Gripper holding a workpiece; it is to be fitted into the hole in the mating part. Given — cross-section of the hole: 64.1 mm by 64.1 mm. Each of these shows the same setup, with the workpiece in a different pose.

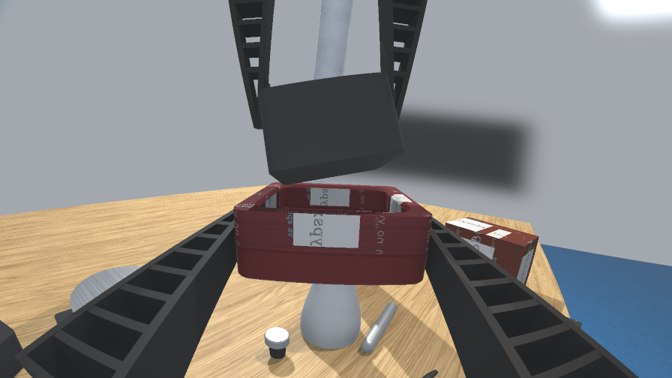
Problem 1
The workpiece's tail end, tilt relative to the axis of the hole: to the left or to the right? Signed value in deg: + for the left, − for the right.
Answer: 12

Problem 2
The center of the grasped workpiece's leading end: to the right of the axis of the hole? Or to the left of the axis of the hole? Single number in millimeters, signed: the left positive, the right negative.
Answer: 0.0

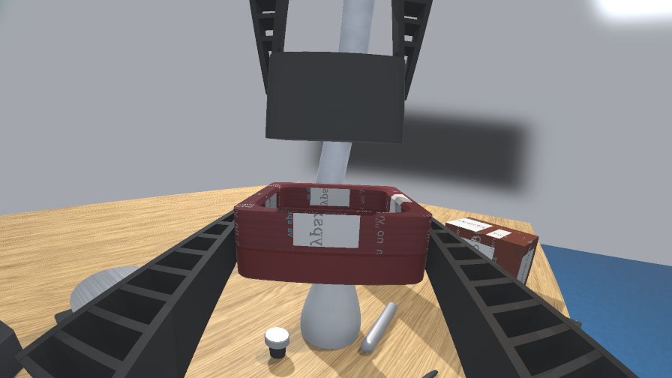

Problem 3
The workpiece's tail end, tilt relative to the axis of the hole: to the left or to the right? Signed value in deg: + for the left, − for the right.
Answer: 0

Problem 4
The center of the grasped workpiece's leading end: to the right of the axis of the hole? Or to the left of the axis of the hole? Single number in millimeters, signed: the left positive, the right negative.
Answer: 0.6

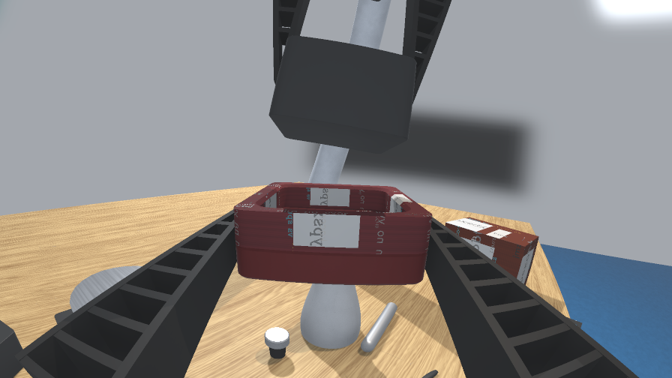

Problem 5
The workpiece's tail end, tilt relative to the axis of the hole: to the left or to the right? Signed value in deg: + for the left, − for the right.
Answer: -7

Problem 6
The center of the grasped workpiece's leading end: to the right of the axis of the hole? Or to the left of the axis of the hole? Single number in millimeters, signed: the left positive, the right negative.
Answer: 0.2
